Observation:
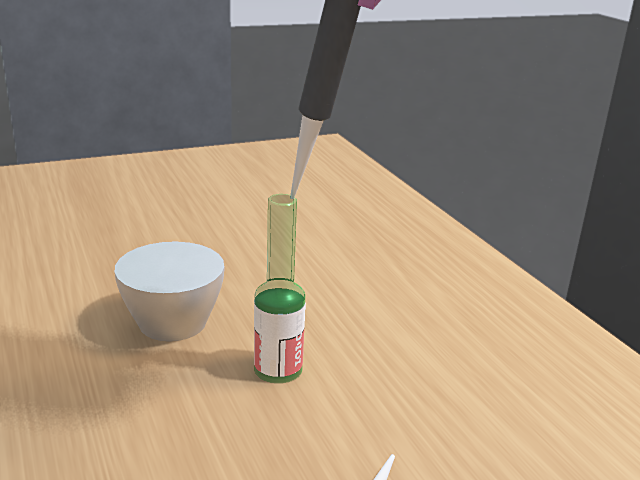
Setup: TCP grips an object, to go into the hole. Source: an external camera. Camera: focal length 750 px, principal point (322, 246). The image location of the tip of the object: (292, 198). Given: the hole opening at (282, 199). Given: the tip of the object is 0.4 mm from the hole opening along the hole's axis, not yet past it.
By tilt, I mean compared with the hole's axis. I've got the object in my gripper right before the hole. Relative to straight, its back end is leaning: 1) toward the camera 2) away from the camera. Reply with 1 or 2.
1
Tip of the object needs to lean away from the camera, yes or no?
No
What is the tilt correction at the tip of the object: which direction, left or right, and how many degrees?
Right, 11°
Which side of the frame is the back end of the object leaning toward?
Right
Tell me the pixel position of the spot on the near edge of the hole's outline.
(282, 203)
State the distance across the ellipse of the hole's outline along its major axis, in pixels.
23 px
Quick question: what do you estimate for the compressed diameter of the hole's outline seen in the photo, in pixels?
9 px
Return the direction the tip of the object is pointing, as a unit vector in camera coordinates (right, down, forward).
[-0.24, 0.81, 0.53]
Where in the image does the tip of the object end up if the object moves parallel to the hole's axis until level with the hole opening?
(292, 198)
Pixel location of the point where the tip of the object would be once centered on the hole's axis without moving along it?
(282, 198)
